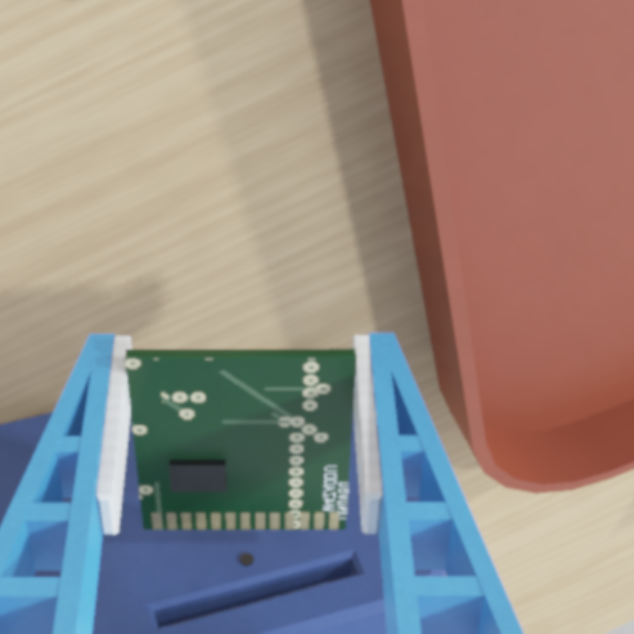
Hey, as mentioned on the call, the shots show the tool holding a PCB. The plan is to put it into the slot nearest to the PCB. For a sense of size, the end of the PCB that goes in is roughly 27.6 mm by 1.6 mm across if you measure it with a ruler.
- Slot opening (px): [257, 589]
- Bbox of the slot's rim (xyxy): [153, 554, 358, 625]
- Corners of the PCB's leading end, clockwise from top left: [144, 521], [344, 520], [345, 530], [143, 530]
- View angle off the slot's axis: 33°
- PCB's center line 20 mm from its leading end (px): [242, 430]
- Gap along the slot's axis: 7.7 mm
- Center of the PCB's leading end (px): [244, 525]

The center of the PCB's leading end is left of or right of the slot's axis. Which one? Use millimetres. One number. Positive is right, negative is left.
-1.6

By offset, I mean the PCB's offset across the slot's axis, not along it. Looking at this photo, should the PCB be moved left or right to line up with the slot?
It should be moved right.
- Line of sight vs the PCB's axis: 36°
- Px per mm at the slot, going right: 7.2
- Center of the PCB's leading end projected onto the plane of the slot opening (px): [245, 558]

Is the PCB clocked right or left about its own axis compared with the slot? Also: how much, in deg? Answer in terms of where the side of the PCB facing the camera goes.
17° left
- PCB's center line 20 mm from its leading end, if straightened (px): [242, 430]
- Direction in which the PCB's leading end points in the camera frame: [0.01, 0.76, 0.65]

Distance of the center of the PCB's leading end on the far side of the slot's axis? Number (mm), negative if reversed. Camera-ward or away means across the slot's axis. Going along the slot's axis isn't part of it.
5.0

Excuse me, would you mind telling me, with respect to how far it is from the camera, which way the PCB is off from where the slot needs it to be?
Too far from the camera
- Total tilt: 0°
